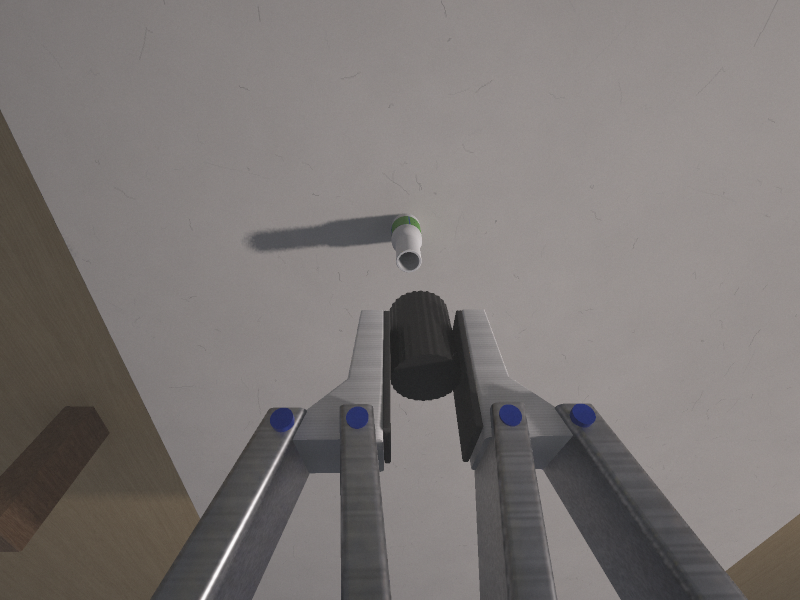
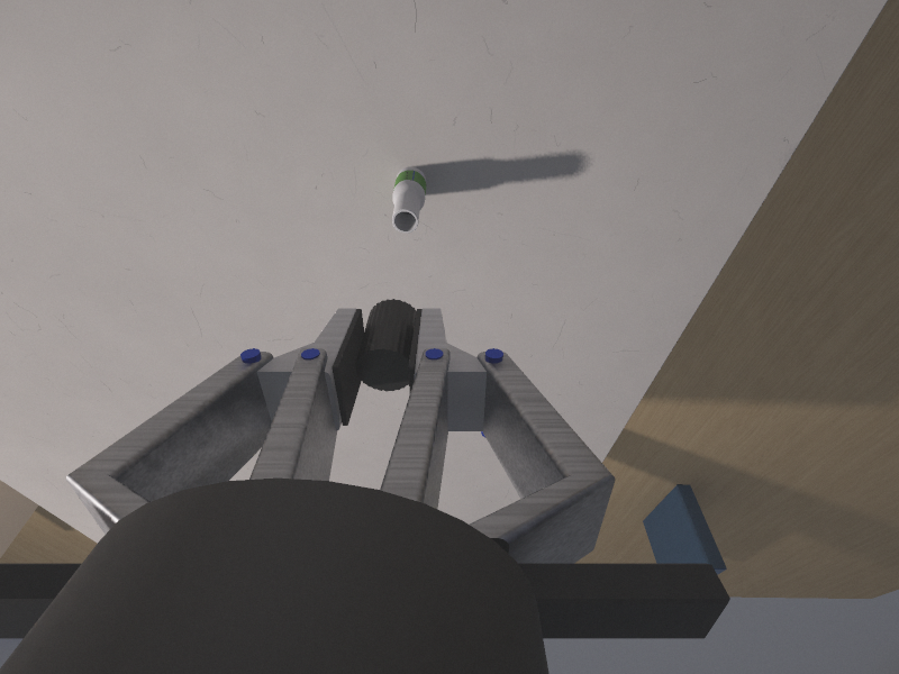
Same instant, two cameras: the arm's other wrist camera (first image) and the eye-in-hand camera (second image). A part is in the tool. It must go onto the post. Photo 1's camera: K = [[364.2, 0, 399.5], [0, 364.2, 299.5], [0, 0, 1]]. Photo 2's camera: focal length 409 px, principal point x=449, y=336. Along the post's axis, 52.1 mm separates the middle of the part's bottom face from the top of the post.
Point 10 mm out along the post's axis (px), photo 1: x=410, y=272
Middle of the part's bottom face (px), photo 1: x=418, y=314
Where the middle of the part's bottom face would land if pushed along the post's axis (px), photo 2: x=406, y=240
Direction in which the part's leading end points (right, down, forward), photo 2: [0.01, -0.64, 0.77]
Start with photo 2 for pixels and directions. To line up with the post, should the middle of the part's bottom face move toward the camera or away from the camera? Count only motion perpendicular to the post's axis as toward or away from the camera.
Toward
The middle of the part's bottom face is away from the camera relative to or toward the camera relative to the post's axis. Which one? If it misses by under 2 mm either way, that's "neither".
Away
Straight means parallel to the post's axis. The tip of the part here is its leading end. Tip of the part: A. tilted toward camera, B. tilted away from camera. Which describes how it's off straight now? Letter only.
B
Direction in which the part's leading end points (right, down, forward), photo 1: [-0.04, -0.62, 0.79]
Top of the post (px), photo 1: x=408, y=261
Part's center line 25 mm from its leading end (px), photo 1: x=426, y=378
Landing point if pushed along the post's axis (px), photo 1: x=410, y=242
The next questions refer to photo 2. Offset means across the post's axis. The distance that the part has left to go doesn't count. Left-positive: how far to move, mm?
1.6 mm
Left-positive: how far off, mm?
-1.6 mm
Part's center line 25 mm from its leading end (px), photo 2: x=385, y=370
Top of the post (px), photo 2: x=405, y=221
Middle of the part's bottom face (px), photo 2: x=394, y=320
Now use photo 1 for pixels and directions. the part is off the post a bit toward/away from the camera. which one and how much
toward, 9.0 mm
